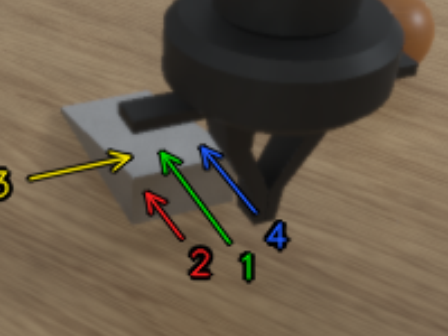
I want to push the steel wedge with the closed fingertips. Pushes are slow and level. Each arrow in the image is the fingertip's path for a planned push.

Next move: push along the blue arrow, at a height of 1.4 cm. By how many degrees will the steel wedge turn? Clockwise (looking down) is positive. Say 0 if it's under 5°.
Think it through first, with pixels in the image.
The push goes from (255, 212) to (202, 148).
In the image, it goes mostly up.
The center of mass is at (151, 152). Projected to the push's height, it's at (151, 143).
The push's line passes right of the center of mass.
Pushing up, right of the center of mass, turns it counterclockwise.
Answer: -14
